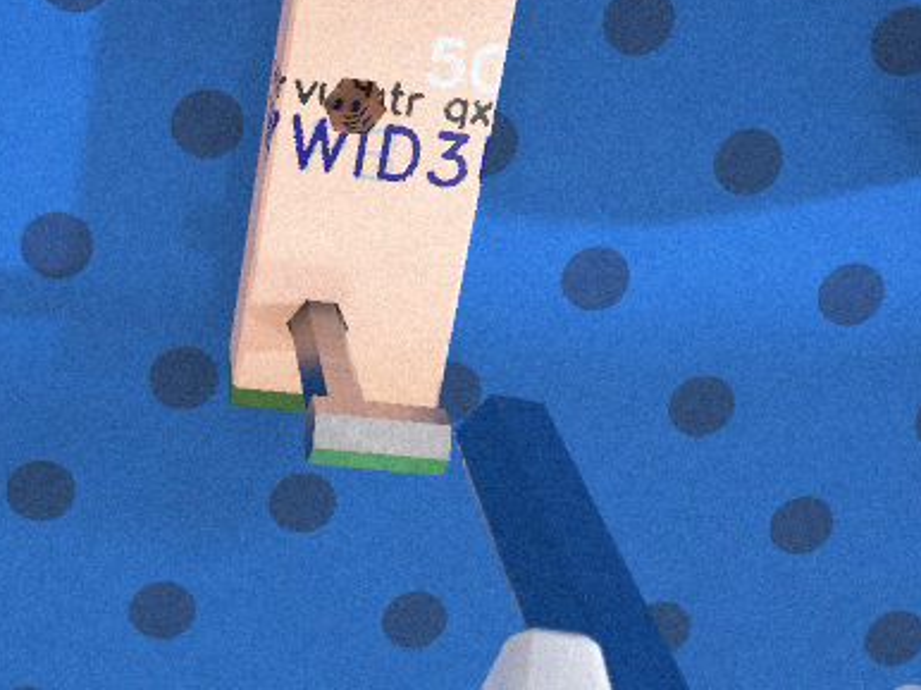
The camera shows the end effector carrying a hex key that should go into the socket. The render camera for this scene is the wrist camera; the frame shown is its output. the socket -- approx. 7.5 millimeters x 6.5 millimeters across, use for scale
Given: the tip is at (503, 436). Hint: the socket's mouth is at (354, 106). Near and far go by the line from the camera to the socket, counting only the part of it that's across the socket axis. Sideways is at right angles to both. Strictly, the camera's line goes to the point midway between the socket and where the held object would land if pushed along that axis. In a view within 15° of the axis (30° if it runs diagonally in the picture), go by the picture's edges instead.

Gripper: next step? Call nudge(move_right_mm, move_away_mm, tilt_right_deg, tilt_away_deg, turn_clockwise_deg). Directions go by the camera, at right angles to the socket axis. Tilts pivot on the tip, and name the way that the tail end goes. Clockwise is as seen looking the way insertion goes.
nudge(-0.4, 2.5, 0, 0, -4)
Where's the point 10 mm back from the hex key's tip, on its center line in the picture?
(549, 540)
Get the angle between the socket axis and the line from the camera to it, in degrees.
20
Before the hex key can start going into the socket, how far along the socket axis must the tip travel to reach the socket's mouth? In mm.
71 mm
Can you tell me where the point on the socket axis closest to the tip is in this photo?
(511, 471)
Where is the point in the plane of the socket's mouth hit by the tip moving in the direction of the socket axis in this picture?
(350, 85)
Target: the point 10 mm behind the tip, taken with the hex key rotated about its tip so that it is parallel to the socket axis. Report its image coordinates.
(549, 540)
